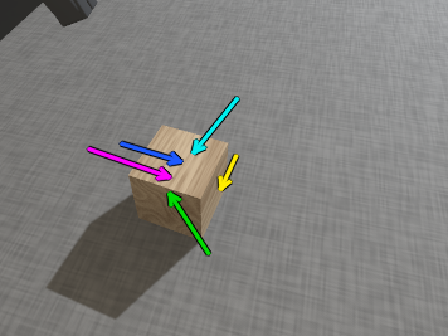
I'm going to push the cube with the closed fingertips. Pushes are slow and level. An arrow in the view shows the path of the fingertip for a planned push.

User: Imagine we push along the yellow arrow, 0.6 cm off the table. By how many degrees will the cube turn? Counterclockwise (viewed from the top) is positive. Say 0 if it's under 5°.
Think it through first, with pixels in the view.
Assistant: The push goes from [236, 155] to [220, 188].
In the view, it goes mostly down.
The center of mass is at [181, 181]. Projected to the push's height, it's at [182, 196].
The push's line passes right of the center of mass.
Pushing down, right of the center of mass, turns it clockwise.
Answer: -12
